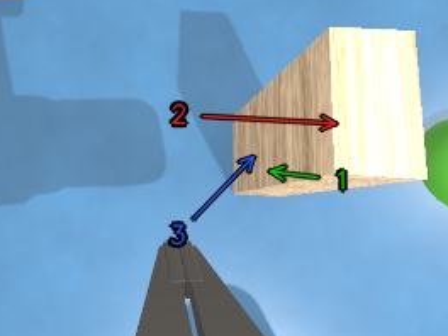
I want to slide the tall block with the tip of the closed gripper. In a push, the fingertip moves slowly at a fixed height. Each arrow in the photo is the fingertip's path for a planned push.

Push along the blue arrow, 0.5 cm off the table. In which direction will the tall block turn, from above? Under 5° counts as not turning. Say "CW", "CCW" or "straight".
CCW
